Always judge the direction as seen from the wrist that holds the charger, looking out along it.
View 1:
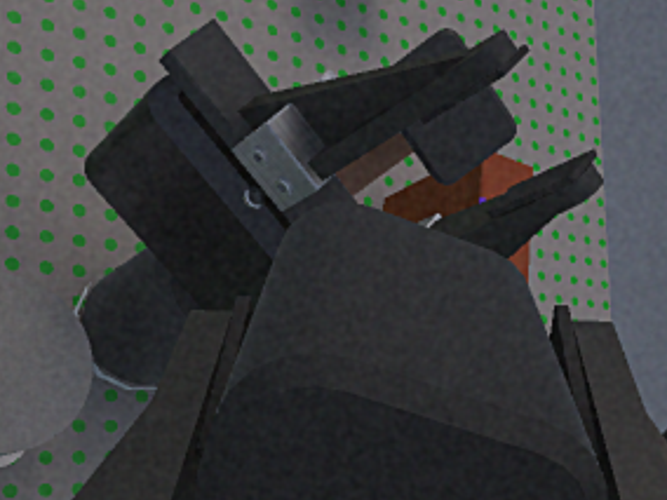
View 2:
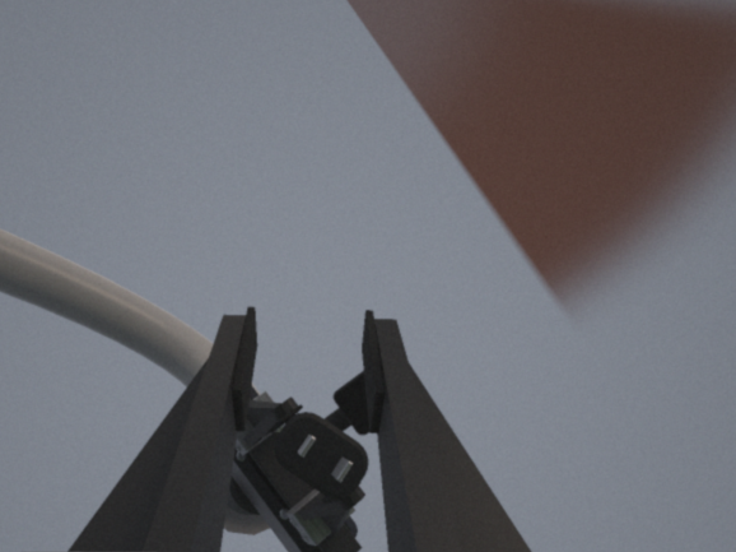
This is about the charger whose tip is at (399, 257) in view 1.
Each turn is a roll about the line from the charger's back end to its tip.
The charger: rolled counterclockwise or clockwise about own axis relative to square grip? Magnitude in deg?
Clockwise, 18.8°
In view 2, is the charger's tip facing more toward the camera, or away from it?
Toward
